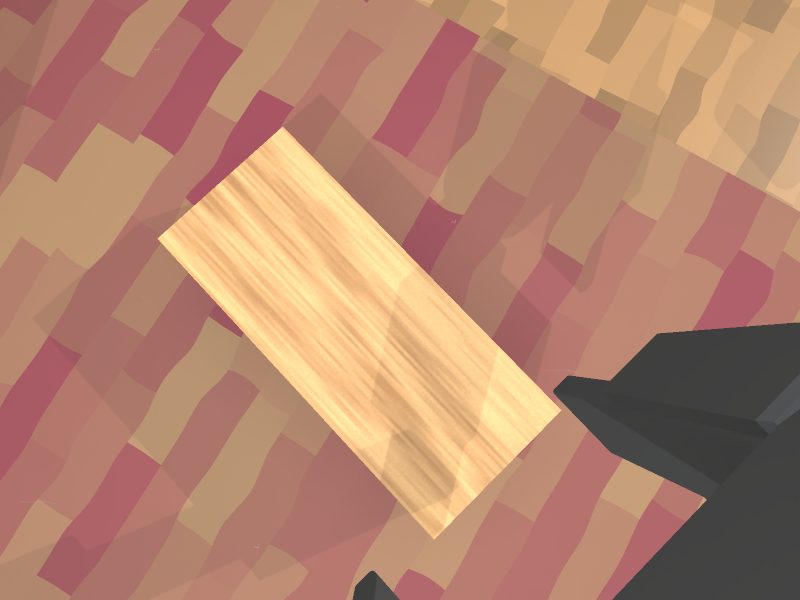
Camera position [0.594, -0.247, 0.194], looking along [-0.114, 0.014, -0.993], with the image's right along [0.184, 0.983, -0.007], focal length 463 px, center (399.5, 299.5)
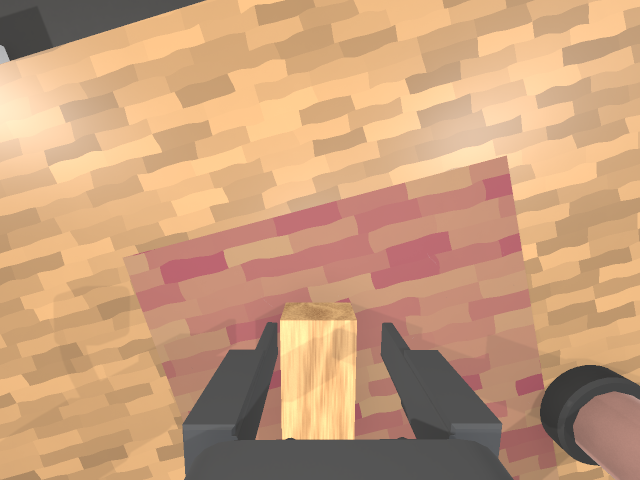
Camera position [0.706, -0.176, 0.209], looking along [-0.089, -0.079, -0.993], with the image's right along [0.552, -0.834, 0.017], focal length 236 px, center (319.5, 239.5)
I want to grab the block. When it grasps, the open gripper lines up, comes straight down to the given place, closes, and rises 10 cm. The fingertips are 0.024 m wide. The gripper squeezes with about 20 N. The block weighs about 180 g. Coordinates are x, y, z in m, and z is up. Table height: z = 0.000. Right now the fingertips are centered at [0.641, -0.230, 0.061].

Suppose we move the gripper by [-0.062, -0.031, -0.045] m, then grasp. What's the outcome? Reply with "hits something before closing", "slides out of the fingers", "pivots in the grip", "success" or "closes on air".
success

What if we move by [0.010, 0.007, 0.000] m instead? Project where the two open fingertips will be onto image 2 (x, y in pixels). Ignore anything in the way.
[276, 321] and [381, 322]
